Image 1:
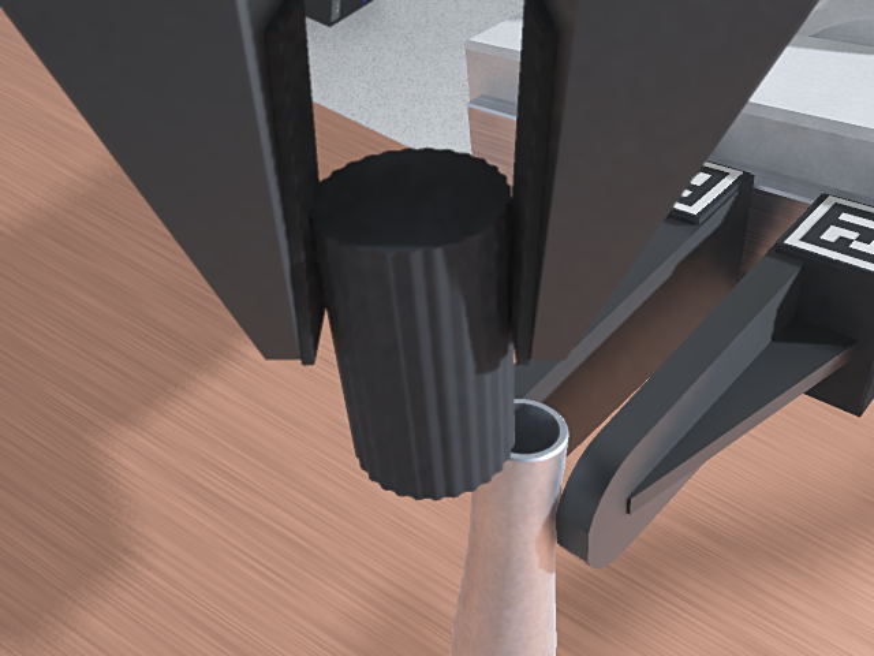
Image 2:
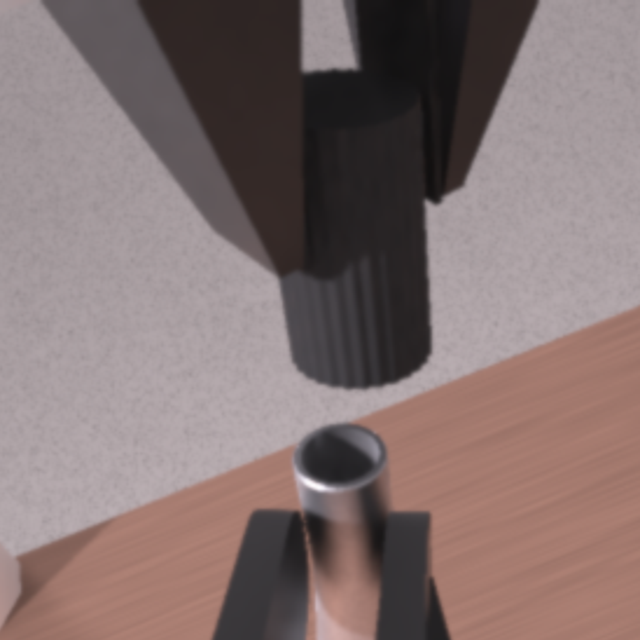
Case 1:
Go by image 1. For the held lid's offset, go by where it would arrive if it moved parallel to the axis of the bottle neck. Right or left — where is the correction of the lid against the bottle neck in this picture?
Right
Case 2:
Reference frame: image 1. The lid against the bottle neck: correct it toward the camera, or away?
away
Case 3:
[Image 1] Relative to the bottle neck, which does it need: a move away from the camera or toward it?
away
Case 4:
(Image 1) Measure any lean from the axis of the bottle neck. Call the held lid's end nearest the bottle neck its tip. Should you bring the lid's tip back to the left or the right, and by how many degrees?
The left, 3.8°
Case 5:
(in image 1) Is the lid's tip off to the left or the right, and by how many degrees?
The right, 3.8°
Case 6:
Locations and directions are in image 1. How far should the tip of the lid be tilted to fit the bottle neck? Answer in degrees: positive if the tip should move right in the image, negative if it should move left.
-3.8°
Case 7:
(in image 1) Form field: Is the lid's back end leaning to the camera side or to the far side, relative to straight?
The back end leans 5.8° to the camera side.
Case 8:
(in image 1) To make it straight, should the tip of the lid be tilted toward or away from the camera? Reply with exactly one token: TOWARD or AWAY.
TOWARD
